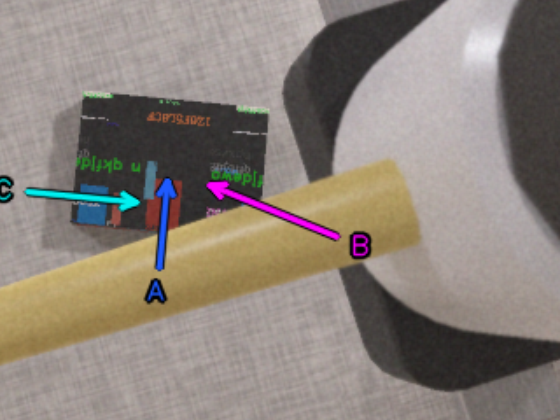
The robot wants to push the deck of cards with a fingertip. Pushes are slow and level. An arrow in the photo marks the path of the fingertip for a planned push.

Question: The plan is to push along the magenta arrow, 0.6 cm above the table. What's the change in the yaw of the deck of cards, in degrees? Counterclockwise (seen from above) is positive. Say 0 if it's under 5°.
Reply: 0
